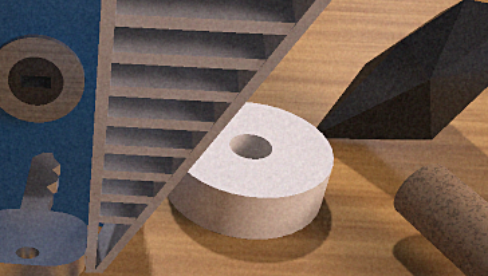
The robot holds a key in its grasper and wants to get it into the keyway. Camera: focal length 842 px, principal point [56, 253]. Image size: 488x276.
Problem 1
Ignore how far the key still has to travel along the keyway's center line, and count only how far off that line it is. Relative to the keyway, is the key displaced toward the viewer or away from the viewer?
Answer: Away from the viewer
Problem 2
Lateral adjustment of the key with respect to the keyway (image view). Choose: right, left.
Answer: Left
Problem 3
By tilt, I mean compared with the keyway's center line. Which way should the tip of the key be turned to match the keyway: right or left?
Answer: Left
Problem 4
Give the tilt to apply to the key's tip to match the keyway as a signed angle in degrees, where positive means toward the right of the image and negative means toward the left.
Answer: -2°
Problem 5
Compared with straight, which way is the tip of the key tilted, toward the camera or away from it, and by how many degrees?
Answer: Away from the camera, 13°
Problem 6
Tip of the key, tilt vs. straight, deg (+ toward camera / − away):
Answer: -13°
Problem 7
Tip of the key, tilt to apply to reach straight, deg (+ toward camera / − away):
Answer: 13°
